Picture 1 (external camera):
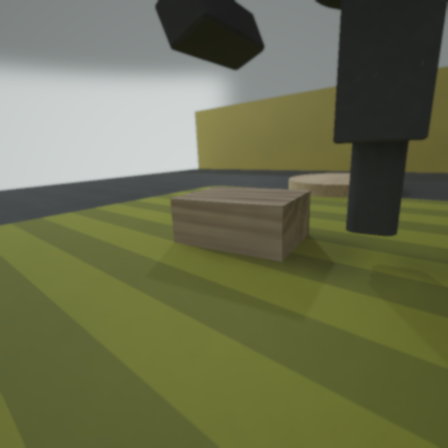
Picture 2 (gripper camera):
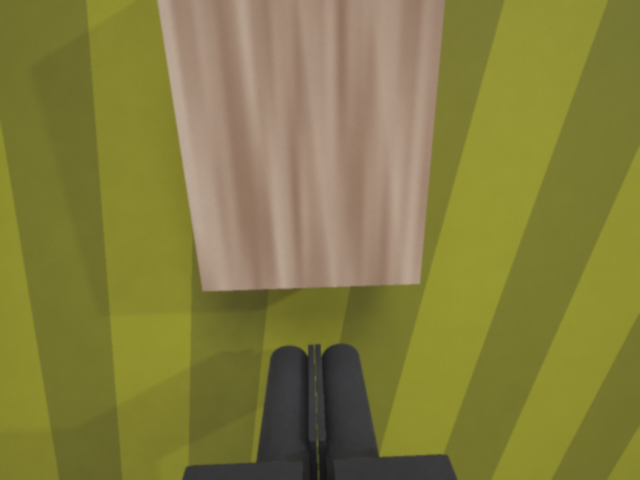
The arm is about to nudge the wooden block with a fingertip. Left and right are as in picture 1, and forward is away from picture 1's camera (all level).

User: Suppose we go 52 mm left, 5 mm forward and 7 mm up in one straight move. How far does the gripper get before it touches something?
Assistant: About 31 mm
